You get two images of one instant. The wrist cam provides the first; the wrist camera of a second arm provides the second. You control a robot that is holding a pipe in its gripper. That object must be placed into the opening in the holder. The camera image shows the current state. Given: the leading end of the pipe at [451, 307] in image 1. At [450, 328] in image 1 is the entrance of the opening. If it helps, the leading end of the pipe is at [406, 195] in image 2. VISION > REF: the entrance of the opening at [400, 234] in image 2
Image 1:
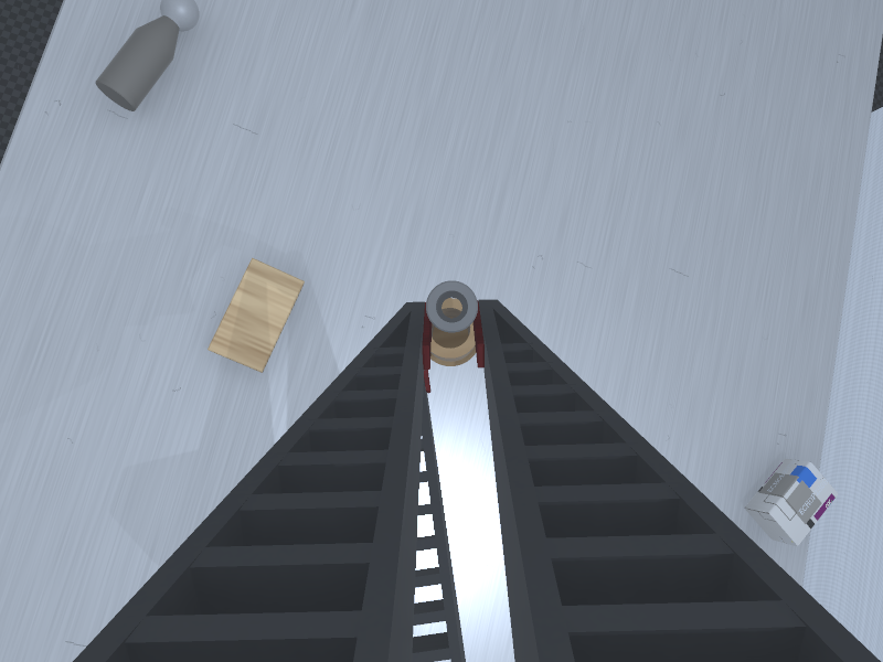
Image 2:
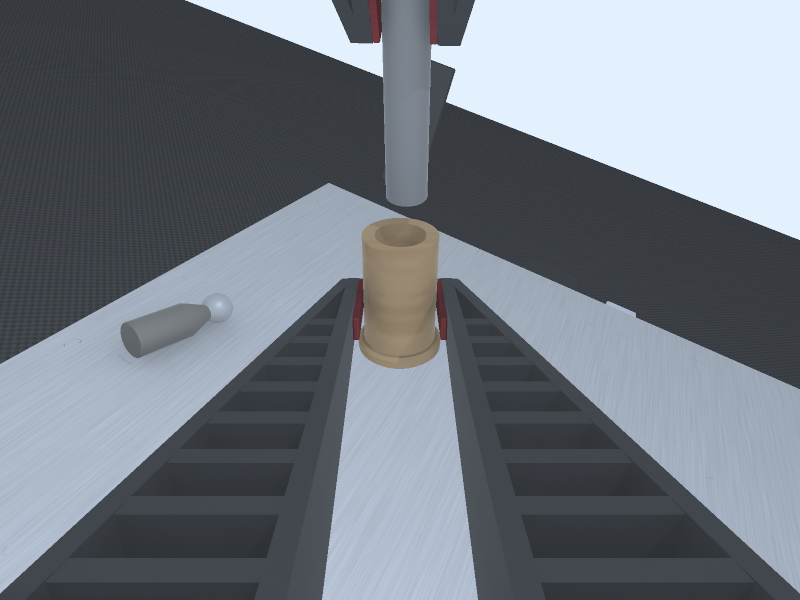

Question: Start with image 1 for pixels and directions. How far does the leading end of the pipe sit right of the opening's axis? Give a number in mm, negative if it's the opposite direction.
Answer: 0.6

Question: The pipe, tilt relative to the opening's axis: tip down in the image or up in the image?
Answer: up

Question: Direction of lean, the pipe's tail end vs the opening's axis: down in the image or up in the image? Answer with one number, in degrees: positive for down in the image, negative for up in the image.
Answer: 7

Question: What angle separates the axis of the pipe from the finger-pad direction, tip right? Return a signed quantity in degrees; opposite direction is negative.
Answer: 0

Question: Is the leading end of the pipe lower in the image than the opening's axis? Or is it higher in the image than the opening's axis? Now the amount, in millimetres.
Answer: higher, 4.9 mm
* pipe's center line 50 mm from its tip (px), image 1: [451, 307]
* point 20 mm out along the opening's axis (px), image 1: [449, 321]
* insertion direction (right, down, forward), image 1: [0.02, 0.08, 1.00]
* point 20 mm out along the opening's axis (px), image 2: [401, 145]
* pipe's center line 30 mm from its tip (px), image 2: [406, 54]
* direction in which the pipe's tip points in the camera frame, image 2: [0.01, 0.77, 0.64]
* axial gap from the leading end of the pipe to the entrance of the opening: 7.1 mm
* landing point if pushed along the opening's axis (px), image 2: [406, 225]
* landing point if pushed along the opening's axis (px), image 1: [452, 310]
